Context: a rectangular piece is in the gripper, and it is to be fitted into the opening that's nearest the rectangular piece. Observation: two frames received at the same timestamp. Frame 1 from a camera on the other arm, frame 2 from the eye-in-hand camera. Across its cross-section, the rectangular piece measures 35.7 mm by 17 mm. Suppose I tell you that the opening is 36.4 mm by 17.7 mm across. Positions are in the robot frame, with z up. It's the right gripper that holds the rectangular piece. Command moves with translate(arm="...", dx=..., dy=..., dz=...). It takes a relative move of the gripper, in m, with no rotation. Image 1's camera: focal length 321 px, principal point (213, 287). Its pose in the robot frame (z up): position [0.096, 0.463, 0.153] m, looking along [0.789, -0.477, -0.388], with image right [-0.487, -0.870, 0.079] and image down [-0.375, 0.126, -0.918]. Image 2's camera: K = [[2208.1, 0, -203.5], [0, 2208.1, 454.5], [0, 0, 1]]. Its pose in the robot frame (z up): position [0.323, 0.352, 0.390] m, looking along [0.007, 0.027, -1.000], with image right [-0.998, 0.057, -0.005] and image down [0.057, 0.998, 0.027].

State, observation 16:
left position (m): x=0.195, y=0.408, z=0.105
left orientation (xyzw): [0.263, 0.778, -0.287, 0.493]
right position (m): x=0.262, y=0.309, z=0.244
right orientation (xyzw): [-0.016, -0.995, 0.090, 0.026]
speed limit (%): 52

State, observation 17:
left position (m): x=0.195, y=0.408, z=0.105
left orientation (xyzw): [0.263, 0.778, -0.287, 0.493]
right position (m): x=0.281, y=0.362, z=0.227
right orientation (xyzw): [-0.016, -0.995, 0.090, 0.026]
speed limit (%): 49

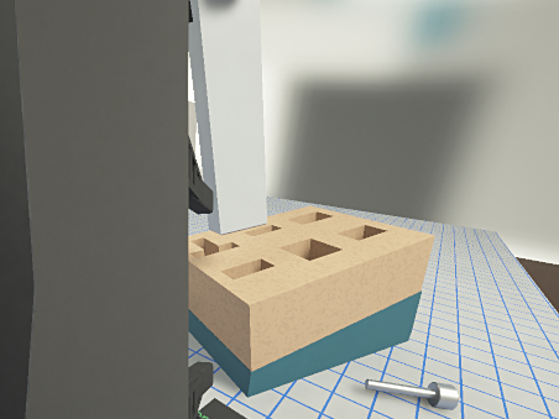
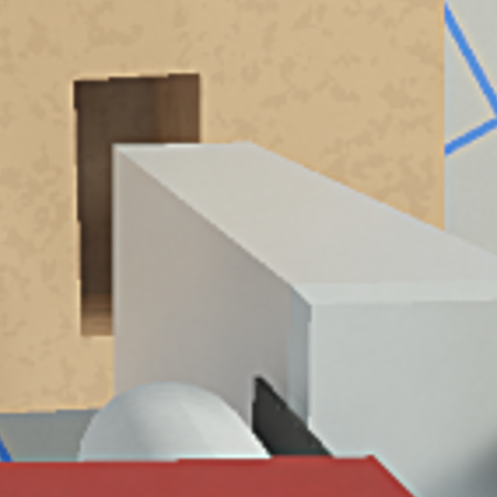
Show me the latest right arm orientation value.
[-0.016, -0.995, 0.090, 0.026]
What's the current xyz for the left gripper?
x=0.195, y=0.408, z=0.105
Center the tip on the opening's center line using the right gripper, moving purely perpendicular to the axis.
translate(arm="right", dx=0.000, dy=-0.007, dz=0.001)
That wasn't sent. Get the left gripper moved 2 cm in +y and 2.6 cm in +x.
translate(arm="left", dx=0.026, dy=0.020, dz=0.000)
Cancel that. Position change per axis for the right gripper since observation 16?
x=0.019, y=0.053, z=-0.017
